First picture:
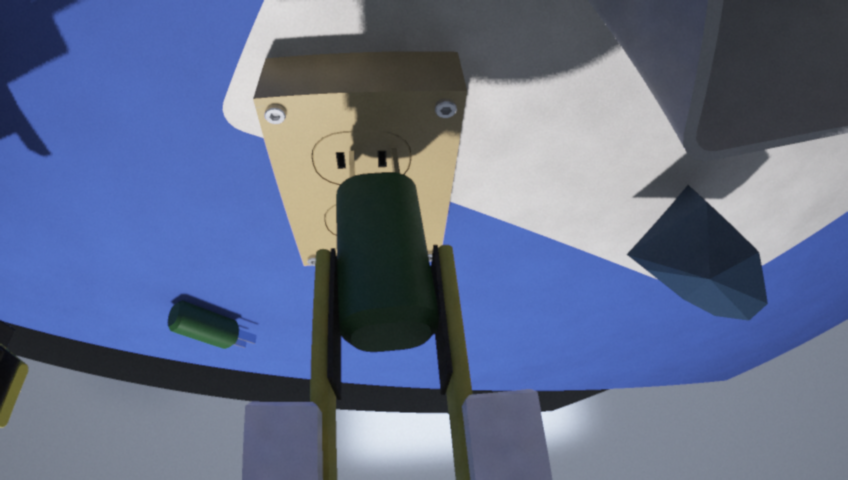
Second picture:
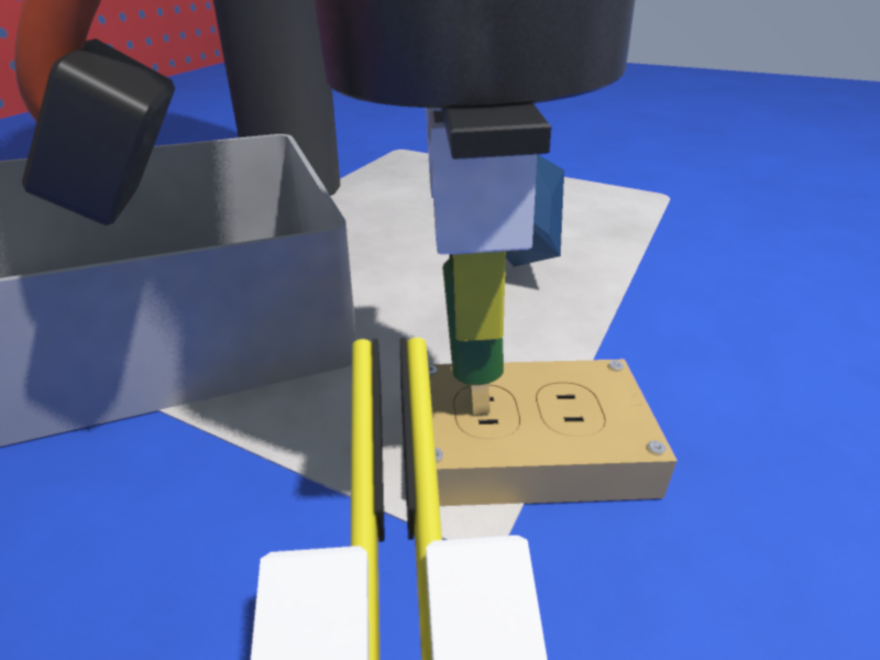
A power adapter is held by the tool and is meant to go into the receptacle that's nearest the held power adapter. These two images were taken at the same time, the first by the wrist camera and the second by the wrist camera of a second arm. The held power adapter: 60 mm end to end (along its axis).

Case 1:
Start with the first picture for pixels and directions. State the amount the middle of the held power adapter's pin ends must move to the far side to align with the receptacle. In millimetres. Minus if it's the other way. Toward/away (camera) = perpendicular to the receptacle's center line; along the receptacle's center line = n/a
2.3

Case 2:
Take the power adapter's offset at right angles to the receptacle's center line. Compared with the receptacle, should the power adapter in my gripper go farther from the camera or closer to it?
It should go farther from the camera.

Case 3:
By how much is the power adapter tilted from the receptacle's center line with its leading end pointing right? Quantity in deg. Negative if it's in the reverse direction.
-3

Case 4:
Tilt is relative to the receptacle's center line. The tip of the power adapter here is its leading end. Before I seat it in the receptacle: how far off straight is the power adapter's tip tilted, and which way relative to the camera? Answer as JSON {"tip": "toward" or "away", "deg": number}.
{"tip": "away", "deg": 6}
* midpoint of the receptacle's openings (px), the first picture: [361, 159]
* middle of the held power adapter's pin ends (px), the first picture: [373, 156]
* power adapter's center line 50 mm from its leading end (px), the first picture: [386, 299]
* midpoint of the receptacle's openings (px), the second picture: [486, 410]
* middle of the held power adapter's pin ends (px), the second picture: [479, 402]
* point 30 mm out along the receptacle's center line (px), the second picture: [491, 347]
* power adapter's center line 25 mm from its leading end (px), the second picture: [476, 349]
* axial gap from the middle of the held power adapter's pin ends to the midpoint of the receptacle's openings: 0.8 mm
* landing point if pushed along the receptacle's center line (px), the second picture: [479, 404]
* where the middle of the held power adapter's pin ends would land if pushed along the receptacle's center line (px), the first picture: [373, 154]
